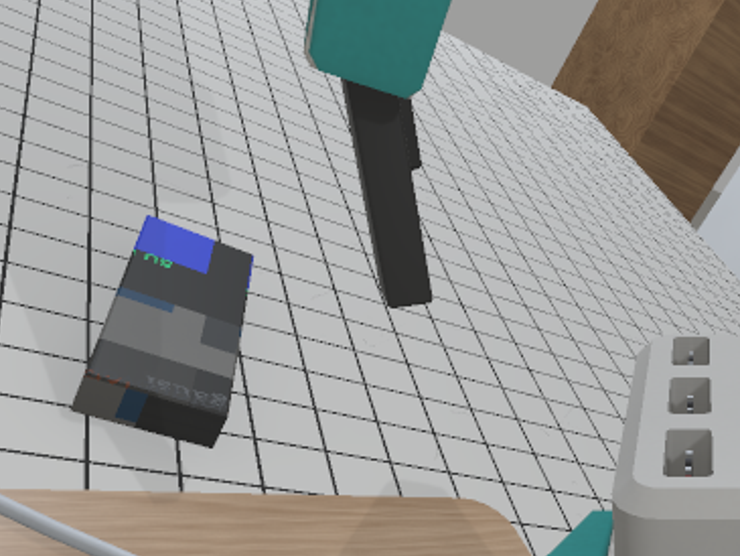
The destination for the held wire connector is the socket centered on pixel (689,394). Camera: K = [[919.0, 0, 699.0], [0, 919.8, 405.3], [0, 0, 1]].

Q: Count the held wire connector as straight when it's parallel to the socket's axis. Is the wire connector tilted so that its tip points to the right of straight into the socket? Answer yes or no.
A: yes
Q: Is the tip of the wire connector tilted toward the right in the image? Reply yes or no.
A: yes
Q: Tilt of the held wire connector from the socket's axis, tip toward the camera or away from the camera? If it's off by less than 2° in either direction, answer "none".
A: Toward
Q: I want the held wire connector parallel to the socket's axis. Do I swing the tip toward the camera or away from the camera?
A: Away
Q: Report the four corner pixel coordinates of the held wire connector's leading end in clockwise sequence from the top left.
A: x=380, y=290, x=421, y=284, x=434, y=303, x=388, y=309
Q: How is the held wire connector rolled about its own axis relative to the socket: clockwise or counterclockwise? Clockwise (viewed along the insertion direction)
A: Counterclockwise
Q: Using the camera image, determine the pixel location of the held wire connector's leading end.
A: x=406, y=296
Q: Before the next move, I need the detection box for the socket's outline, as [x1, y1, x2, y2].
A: [667, 377, 711, 413]
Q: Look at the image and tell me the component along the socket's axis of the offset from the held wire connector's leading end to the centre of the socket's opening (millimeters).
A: 16 mm
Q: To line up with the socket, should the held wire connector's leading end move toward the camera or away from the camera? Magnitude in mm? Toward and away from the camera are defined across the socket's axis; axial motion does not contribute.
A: Away, 7 mm
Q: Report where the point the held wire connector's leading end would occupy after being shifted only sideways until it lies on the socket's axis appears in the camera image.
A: x=689, y=268
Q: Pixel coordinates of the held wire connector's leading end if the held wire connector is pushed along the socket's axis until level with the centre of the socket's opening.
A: x=423, y=433
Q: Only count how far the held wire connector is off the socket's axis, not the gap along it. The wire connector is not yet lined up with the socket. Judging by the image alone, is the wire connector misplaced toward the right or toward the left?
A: Toward the left
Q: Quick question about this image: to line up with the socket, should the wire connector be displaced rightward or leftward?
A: It should be displaced rightward.
